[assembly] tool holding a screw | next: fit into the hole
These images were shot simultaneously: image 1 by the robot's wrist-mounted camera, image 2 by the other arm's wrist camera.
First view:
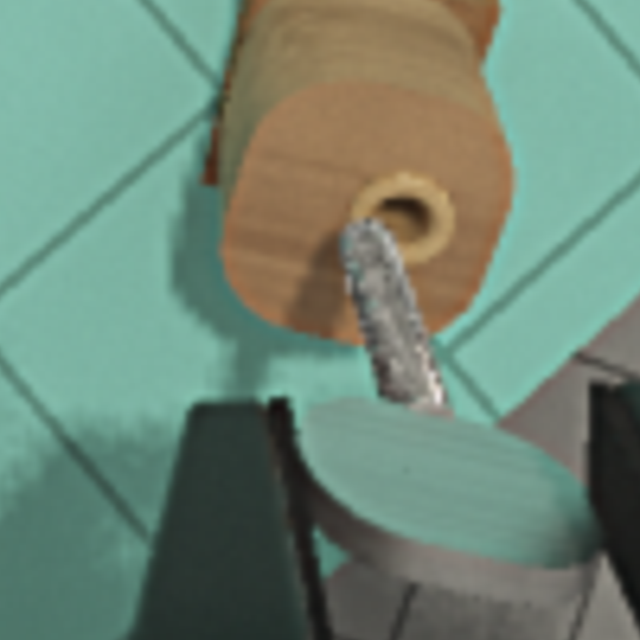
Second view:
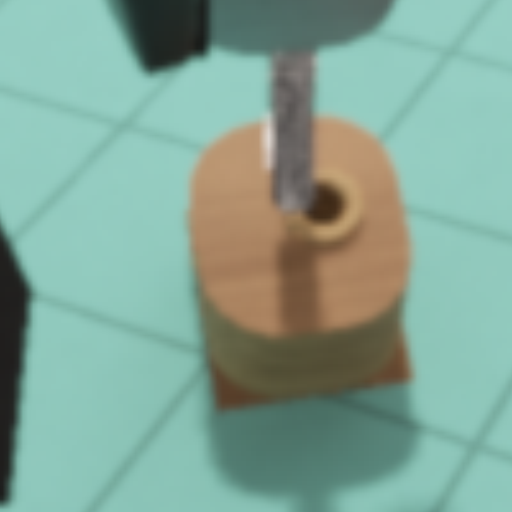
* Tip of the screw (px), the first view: (366, 243)
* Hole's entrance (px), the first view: (402, 224)
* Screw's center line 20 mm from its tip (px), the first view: (398, 348)
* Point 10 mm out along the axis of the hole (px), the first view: (413, 283)
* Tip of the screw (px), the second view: (292, 197)
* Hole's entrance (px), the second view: (322, 203)
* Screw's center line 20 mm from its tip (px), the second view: (292, 105)
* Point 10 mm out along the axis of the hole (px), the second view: (324, 169)
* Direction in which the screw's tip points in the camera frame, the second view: [-0.03, 0.52, 0.85]
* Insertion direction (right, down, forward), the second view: [-0.04, 0.39, 0.92]
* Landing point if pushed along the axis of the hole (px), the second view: (292, 210)
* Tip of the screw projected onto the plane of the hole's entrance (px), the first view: (362, 219)
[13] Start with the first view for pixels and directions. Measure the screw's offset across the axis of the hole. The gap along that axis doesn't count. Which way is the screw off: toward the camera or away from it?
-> Toward the camera, 1.3 mm.
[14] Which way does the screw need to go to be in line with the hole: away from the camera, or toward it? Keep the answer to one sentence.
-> It needs to go away from the camera.
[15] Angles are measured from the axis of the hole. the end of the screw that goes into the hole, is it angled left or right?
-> left
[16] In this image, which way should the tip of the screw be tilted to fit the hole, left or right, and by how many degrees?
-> Right, 4 degrees
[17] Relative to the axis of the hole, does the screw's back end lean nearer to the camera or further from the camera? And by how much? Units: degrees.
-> 7° nearer
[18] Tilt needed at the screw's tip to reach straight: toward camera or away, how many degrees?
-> Toward, 7°
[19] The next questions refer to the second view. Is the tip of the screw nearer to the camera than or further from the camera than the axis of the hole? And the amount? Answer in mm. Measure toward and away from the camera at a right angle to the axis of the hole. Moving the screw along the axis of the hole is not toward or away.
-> 1.3 mm nearer
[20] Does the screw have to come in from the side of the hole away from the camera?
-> No
